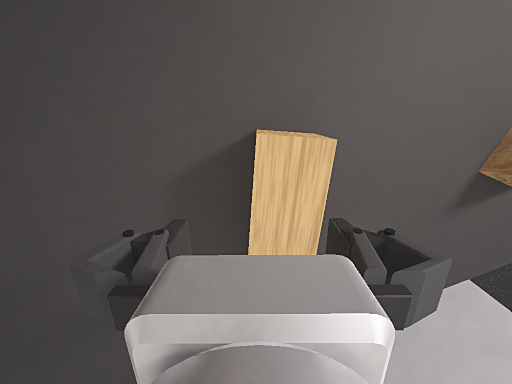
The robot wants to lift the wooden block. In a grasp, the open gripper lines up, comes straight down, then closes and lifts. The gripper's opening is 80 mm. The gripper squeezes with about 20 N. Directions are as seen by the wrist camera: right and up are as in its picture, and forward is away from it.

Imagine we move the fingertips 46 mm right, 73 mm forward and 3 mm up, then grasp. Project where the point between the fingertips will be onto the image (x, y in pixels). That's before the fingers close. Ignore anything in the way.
(308, 217)

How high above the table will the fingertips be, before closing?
41 mm

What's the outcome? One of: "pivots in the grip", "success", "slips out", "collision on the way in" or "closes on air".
collision on the way in

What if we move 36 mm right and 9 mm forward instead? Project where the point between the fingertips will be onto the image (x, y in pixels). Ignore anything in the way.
(314, 233)

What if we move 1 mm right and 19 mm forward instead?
(259, 230)

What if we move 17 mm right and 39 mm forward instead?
(280, 226)

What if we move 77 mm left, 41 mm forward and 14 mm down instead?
(157, 244)

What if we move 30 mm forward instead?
(257, 228)

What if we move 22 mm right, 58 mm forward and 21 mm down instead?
(283, 247)

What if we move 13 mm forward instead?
(258, 232)

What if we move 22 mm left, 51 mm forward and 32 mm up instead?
(230, 184)
